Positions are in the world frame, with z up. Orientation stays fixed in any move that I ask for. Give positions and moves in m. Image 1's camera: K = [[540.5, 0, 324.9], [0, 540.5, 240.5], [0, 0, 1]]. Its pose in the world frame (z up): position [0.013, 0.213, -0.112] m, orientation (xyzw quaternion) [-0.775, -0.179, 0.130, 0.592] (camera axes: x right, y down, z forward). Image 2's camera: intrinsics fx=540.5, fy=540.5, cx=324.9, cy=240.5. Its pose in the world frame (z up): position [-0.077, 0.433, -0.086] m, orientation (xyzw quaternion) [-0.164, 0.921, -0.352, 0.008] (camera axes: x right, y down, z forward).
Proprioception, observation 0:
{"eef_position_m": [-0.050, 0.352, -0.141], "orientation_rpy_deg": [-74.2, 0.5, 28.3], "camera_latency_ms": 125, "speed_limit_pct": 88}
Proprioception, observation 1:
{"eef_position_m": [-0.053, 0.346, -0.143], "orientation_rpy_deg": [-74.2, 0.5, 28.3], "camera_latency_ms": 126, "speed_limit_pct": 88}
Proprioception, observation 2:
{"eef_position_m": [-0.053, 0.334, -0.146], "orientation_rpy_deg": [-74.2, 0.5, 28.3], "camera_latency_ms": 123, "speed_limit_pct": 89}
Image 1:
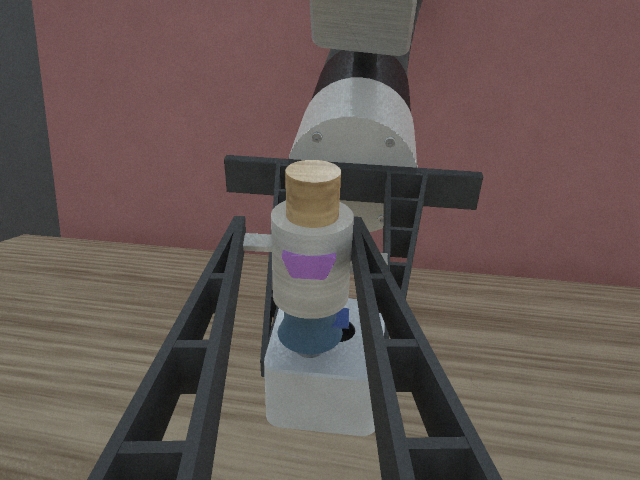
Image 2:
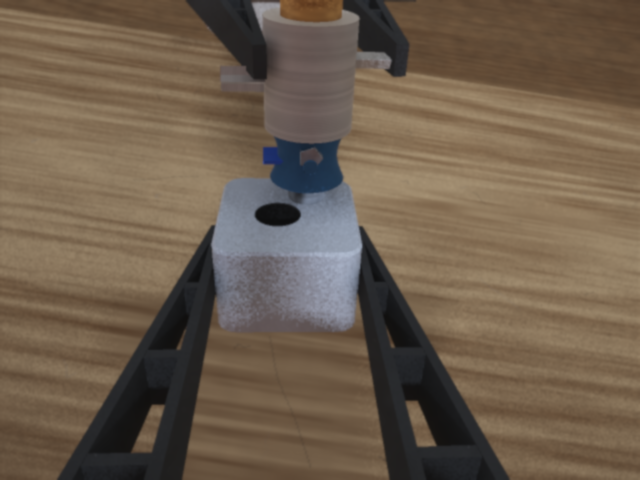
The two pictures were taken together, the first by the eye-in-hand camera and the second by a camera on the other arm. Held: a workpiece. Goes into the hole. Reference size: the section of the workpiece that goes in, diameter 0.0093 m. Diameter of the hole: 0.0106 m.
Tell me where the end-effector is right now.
[-0.053, 0.334, -0.146]
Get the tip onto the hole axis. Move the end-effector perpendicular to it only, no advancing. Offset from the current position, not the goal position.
[0.004, 0.010, 0.002]
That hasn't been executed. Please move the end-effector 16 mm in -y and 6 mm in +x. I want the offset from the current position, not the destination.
[0.006, -0.016, 0.000]
